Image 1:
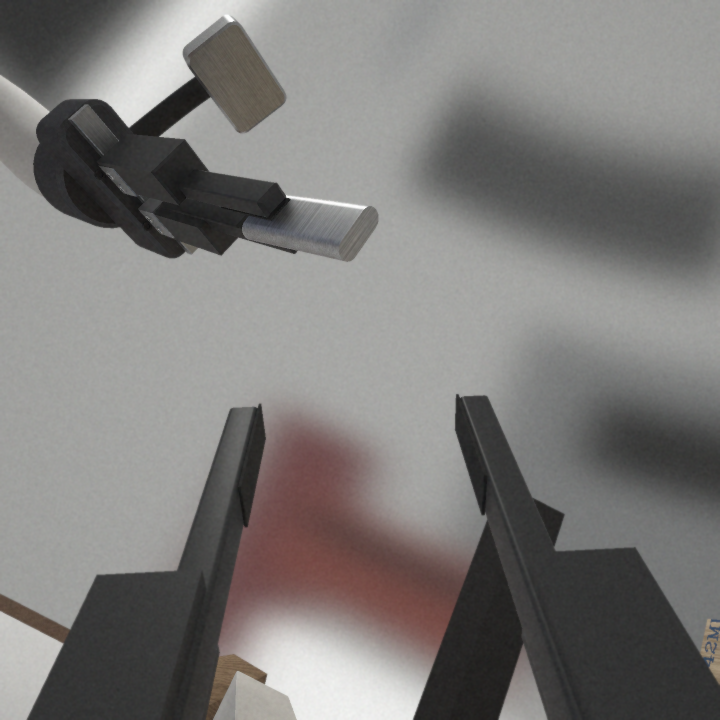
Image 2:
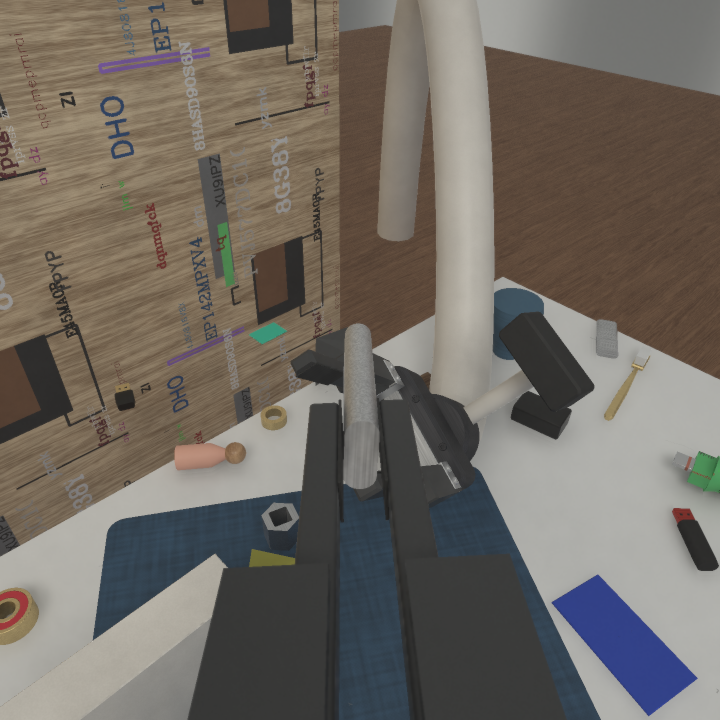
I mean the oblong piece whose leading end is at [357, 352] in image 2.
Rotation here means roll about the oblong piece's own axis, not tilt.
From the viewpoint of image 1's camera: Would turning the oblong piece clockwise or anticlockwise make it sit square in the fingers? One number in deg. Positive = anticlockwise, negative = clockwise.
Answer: -5
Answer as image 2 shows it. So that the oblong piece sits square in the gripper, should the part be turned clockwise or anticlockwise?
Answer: anticlockwise
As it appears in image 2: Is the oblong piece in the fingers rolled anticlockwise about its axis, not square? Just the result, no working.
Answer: no
